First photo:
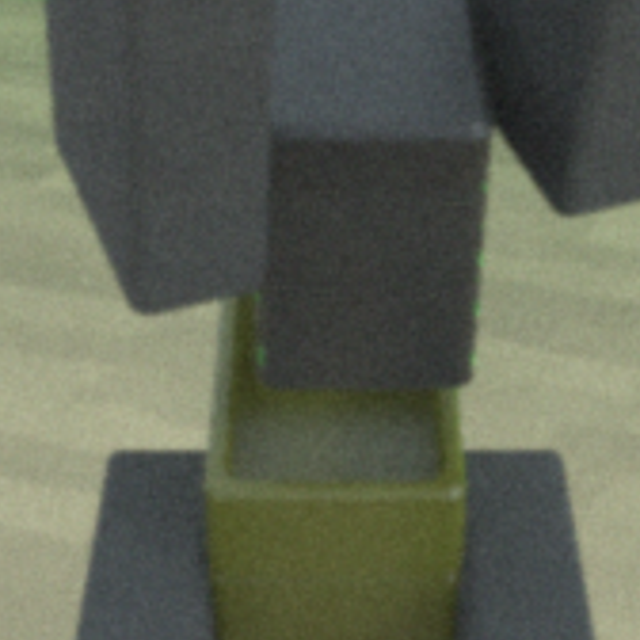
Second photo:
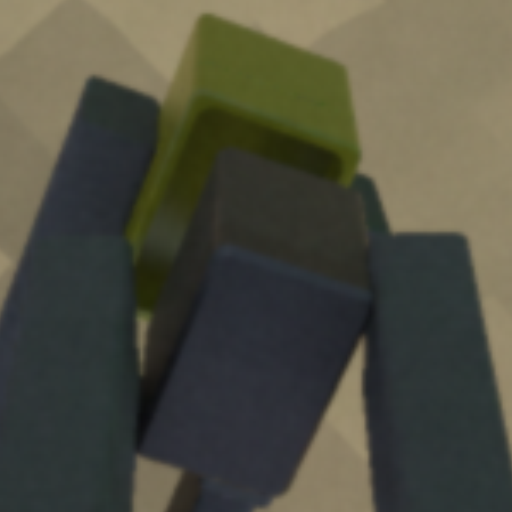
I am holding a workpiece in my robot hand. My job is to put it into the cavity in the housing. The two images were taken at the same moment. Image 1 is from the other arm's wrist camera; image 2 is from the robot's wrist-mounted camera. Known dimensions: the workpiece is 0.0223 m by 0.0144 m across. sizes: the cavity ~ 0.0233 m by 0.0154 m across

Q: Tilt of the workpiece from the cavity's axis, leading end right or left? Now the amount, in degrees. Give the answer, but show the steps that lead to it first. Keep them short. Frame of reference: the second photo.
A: Leading end at [251, 264]
20 mm back along its center line: [252, 378]
If it were straight, that would be at [252, 372]
The difference has a component of 0.7 px left
At about 11.89 px/mm, that's 0.7 / 11.89 = 0.1 mm
Its back end leans asin(0.1 / 20) = 0° that way
So: 0 deg

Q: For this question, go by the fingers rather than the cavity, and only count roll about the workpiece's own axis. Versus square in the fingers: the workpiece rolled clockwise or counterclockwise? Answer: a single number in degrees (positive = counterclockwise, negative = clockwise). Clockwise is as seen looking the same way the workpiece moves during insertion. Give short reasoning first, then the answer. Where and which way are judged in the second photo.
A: Across its leading end, its midline runs from [187, 243] to [315, 286]
Square in the fingers, that would run from [183, 265] to [320, 264]
So it's rolled about 21° clockwise
So: -21

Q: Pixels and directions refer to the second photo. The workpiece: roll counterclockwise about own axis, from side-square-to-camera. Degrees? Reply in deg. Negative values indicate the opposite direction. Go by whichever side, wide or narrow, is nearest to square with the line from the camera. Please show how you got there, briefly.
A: Across its leading end, its midline runs from [187, 243] to [315, 286]
Square to the camera, that would run from [183, 265] to [320, 264]
So it's rolled about 21° clockwise
So: -21

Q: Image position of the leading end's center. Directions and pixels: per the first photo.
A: [361, 294]

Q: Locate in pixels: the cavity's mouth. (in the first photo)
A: [335, 376]

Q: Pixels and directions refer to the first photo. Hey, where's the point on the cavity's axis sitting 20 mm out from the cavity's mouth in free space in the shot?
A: [335, 137]

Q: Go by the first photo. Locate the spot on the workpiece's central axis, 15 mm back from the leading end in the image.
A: [365, 110]

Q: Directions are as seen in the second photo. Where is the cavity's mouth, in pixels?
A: [232, 231]

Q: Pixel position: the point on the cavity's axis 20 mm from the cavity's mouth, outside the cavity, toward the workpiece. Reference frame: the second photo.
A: [230, 329]

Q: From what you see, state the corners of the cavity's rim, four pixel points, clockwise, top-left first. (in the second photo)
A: [201, 102], [350, 157], [260, 351], [119, 302]

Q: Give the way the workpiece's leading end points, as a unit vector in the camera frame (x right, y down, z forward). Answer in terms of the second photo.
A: [0.00, -0.46, 0.89]

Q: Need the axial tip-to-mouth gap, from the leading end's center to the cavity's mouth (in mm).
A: 7.0

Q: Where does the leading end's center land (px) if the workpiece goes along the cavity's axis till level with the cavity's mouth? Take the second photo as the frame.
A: [251, 233]

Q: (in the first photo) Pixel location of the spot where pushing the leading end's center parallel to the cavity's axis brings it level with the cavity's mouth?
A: [360, 372]

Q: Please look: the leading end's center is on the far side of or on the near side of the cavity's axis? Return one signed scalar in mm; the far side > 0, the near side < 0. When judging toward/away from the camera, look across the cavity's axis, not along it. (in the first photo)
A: 0.5

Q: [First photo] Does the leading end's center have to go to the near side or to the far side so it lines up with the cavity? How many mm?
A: 0.5 mm to the near side
